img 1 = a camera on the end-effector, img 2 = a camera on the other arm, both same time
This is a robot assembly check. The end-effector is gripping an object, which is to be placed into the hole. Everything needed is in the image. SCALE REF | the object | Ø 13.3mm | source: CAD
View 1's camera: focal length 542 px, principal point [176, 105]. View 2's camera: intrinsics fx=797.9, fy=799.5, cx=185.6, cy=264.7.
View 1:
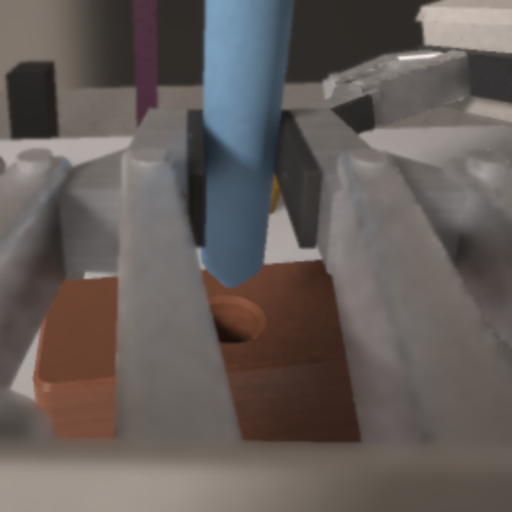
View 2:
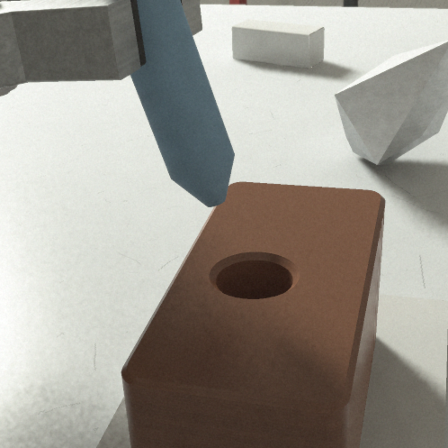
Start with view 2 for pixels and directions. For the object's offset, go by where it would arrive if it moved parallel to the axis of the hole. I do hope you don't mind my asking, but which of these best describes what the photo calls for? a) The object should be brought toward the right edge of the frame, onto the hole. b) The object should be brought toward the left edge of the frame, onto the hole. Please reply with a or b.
a
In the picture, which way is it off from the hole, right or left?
left
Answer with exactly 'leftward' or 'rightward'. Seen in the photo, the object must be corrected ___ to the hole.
rightward
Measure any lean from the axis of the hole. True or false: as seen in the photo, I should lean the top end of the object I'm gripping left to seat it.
False
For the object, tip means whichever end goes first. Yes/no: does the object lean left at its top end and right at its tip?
yes
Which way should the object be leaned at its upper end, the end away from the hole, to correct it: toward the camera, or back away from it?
Toward the camera
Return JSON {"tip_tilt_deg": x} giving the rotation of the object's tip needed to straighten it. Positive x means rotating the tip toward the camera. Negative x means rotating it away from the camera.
{"tip_tilt_deg": -7.4}
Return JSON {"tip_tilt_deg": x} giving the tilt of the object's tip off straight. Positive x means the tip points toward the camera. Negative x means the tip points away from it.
{"tip_tilt_deg": 7.4}
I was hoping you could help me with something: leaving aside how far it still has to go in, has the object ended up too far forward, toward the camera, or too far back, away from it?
back
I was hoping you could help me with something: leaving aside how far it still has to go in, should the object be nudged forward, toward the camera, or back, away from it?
forward
